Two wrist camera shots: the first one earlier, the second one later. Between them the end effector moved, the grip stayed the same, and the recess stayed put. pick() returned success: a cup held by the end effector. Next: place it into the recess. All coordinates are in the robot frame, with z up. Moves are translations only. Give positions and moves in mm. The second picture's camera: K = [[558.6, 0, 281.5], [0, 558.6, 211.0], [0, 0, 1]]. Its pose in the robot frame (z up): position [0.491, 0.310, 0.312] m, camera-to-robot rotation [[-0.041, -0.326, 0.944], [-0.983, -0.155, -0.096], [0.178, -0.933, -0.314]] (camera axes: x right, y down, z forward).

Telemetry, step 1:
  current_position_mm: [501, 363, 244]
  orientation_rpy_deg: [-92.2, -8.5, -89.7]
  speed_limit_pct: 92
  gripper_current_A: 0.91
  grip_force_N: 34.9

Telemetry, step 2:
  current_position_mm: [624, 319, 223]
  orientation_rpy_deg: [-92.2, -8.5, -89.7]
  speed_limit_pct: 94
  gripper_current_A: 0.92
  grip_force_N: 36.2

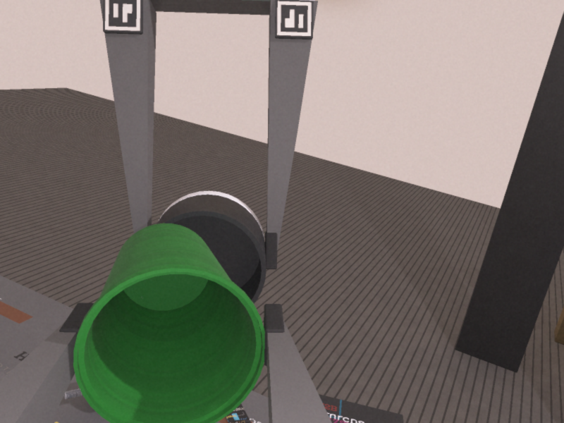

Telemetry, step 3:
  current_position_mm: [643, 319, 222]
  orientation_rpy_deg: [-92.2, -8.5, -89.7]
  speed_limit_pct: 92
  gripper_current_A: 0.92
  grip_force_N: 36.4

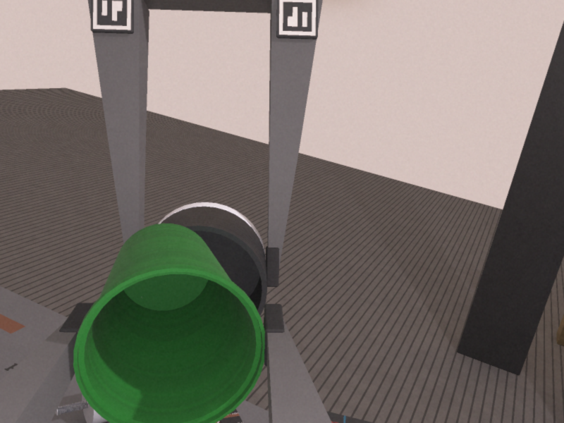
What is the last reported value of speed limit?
92%
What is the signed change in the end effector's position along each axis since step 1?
[142, -44, -22]
